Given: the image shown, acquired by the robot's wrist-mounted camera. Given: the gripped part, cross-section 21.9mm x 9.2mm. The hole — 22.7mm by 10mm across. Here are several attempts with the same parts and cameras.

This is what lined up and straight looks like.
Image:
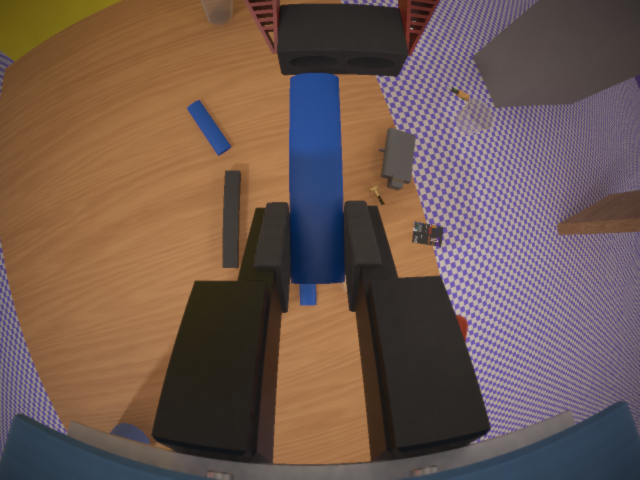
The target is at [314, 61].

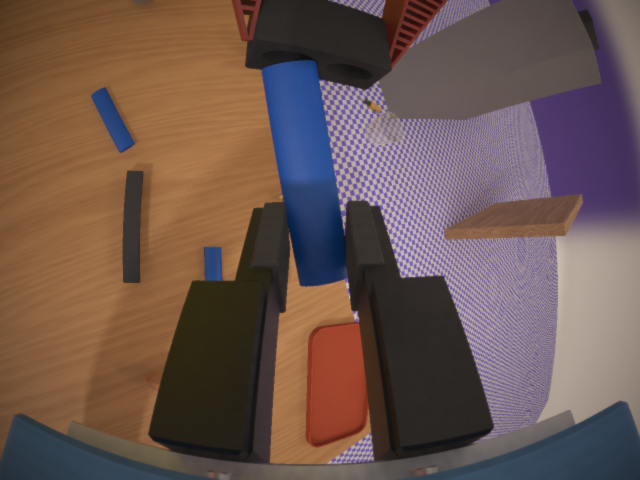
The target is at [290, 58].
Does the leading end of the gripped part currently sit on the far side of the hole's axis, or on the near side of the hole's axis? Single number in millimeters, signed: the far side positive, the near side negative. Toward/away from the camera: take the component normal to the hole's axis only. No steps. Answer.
+1.8

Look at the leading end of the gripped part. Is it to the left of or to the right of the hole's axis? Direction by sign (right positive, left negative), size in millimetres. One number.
-0.6

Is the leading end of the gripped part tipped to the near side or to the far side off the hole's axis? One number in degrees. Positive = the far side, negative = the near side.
-14

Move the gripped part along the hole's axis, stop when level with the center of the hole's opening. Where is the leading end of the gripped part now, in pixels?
[288, 61]

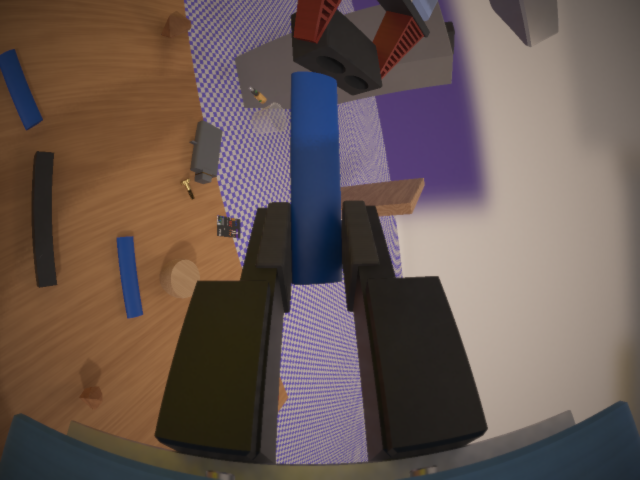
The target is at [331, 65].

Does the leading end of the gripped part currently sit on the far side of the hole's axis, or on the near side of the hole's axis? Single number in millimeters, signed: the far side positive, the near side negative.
-12.1

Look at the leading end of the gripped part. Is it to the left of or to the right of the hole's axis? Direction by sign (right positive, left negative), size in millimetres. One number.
-8.5

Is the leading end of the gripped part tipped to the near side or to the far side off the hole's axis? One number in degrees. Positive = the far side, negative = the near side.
+4

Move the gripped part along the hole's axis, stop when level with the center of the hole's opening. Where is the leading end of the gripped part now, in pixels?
[312, 54]
